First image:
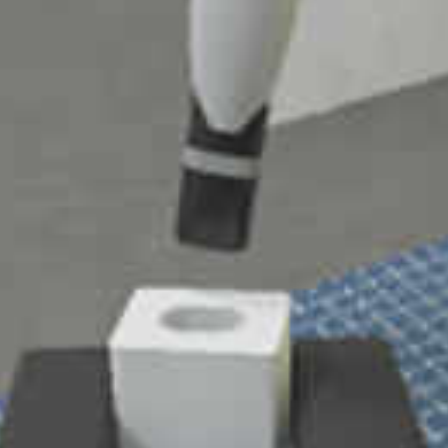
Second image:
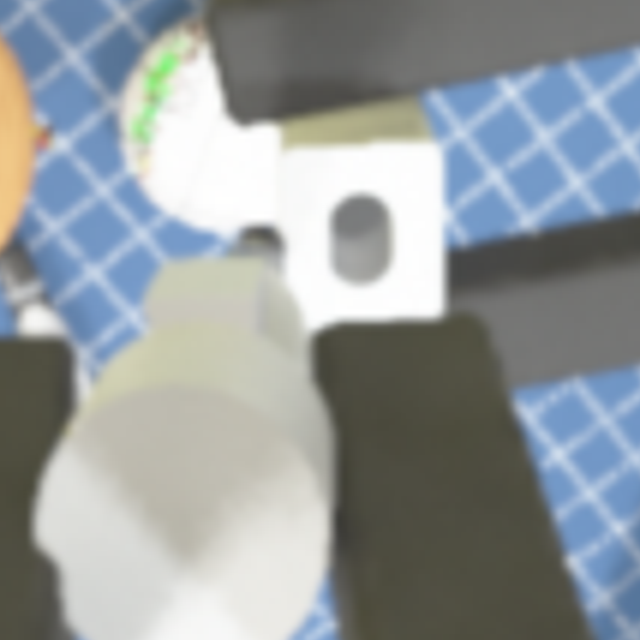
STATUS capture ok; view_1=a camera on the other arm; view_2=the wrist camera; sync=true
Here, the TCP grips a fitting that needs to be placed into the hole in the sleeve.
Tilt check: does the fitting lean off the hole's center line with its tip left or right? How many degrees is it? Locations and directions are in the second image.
4° right
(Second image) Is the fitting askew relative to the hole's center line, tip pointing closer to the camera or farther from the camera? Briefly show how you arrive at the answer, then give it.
Tip at [261, 268]
50 mm back along its center line: [209, 440]
If it were straight, that would be at [278, 563]
The difference has a component of 123.7 px closer to the camera
At about 14.63 px/mm, that's 123.7 / 14.63 = 8.5 mm
Its back end leans asin(8.5 / 50) = 10° that way, so its tip points farther from the camera
Answer: Farther
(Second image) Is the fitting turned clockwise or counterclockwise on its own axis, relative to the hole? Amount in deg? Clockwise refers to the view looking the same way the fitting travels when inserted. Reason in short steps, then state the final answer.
Across its tip, its midline runs from [232, 268] to [289, 267]
Matched to the hole, that would run from [232, 268] to [289, 267]
So it's rolled about 0°
Answer: 0°
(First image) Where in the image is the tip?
[211, 242]
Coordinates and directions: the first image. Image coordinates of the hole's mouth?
[202, 319]
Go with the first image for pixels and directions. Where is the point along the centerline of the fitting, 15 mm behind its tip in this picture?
[231, 102]
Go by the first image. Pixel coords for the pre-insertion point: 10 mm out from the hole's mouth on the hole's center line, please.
[198, 226]
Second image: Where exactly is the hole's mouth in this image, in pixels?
[360, 240]
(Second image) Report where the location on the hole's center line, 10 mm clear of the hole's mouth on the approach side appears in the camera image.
[368, 283]
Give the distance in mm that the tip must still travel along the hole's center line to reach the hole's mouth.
4.8 mm
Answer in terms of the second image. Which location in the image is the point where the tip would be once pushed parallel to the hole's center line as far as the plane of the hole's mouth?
[260, 247]
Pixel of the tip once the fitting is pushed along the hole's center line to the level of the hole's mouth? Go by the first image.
[212, 283]
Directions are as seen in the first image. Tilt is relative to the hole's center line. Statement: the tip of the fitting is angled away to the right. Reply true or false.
false
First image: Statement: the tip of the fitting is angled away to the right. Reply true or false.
false
